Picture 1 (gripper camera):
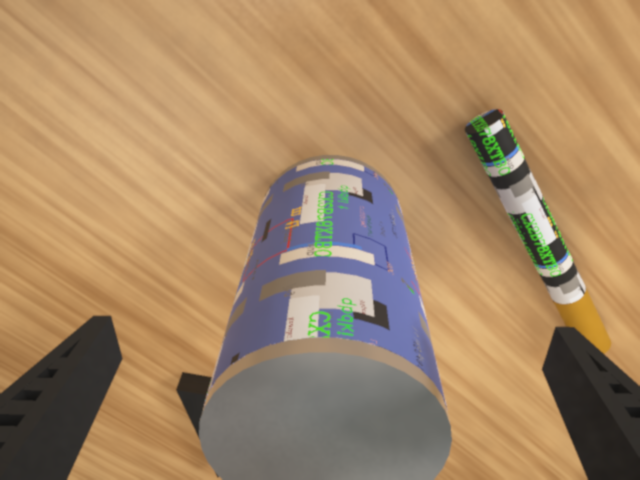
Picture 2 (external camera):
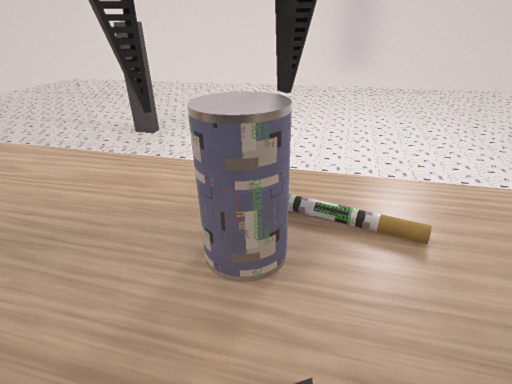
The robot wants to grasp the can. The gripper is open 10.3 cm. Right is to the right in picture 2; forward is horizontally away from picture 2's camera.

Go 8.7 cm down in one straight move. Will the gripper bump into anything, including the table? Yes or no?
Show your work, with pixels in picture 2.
Path of the gripper's tip: (221, 100) to (228, 204)
Height above the table: 11.7 cm to 3.0 cm
After 6.8 cm, the body of the gripper hits the can at (191, 100).
Answer: Yes
